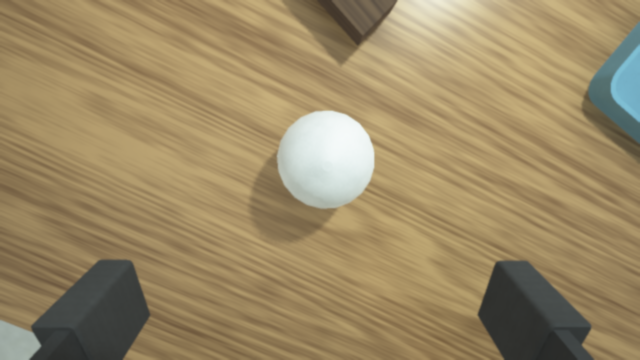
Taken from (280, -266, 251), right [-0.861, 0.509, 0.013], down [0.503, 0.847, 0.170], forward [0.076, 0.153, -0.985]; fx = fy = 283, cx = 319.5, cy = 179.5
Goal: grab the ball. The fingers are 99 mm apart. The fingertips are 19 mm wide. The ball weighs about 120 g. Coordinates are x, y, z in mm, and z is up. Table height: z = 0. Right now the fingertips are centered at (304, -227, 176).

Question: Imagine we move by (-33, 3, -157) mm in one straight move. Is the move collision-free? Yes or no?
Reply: No

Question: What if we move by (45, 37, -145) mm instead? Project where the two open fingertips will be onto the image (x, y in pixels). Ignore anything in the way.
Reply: (231, 254) and (351, 254)
